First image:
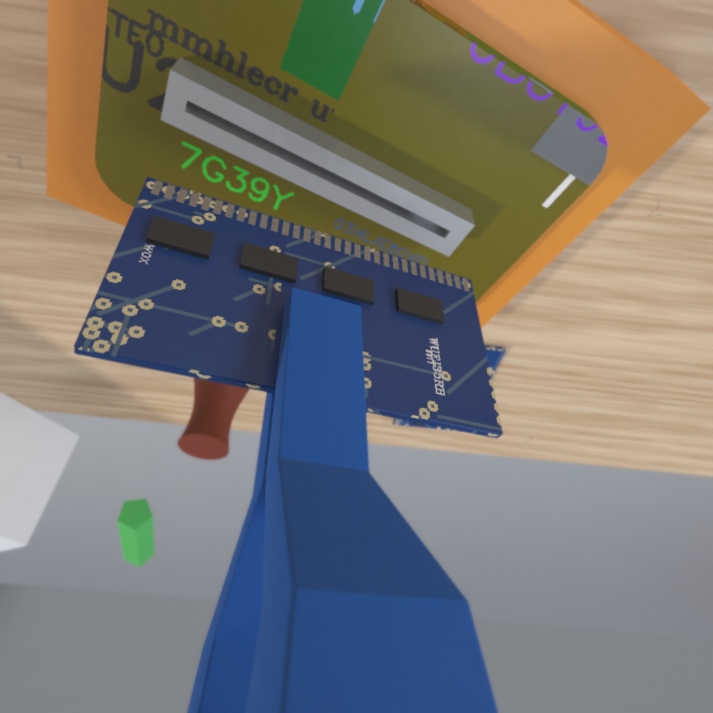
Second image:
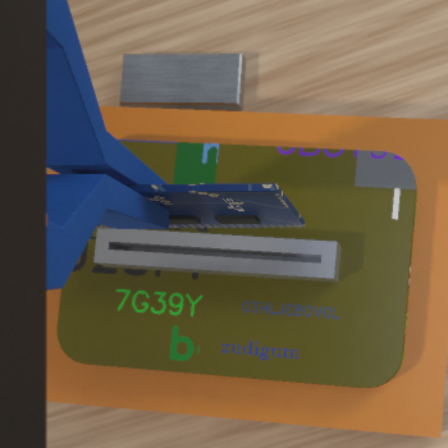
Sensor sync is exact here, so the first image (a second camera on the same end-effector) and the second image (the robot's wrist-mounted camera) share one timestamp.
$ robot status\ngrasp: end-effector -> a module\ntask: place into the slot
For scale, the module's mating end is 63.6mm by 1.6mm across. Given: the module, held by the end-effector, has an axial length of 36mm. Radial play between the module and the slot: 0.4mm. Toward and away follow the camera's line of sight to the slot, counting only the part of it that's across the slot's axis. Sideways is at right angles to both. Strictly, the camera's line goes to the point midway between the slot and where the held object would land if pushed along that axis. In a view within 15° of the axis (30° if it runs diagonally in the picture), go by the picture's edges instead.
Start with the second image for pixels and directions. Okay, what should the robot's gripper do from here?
Swing the module's rear end 5 deg away from the camera, pivoting on its leading end. Turn it 5 deg clockwise, as seen from its rear end. Move the module 1.9 mm down in the image. Then push it straight in.
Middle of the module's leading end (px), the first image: (325, 236)
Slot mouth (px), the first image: (329, 176)
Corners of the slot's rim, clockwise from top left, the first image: (188, 101), (449, 230), (443, 237), (186, 112)
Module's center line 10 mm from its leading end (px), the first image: (323, 273)
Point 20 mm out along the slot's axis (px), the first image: (321, 228)
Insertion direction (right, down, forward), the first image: [0.04, -0.76, 0.65]
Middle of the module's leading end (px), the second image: (179, 224)
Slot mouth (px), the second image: (213, 252)
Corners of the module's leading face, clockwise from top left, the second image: (58, 222), (300, 221), (300, 227), (58, 228)
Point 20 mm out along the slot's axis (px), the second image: (184, 236)
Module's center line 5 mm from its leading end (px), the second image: (171, 220)
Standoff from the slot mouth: 24.7 mm
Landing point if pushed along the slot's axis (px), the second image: (215, 246)
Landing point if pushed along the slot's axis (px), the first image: (335, 170)

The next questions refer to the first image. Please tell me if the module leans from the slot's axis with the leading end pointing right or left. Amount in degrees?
4 deg left

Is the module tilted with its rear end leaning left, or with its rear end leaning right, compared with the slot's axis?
Right
